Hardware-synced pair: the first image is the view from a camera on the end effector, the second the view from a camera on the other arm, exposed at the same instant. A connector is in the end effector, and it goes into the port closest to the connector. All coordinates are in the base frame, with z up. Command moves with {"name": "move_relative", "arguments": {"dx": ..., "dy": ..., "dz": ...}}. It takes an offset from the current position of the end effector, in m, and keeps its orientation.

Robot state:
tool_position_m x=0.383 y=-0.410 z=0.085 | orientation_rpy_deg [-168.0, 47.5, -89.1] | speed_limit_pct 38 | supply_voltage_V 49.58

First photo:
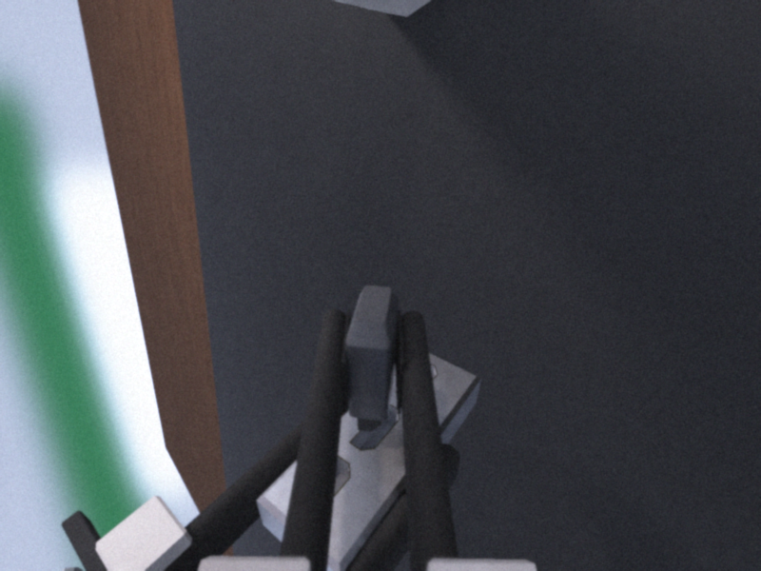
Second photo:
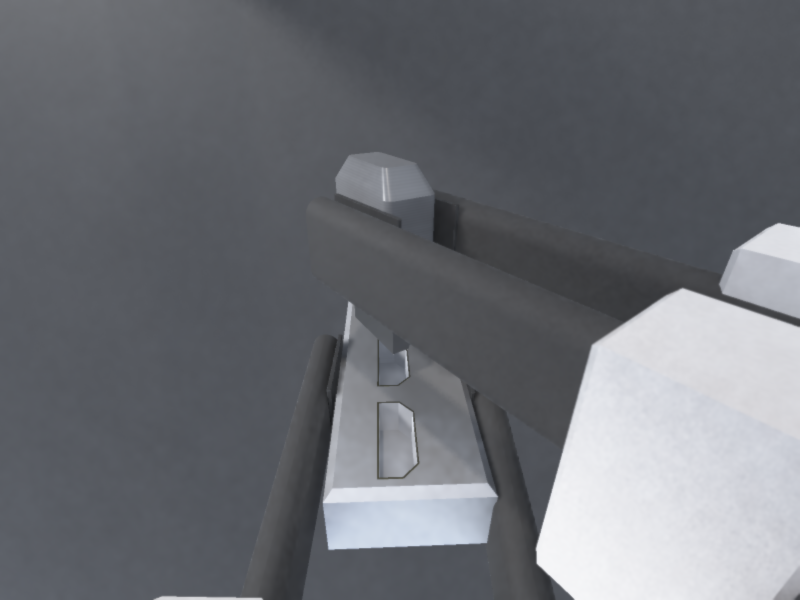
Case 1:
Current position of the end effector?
x=0.383 y=-0.410 z=0.085
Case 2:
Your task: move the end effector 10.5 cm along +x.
{"name": "move_relative", "arguments": {"dx": 0.105, "dy": 0.000, "dz": 0.000}}
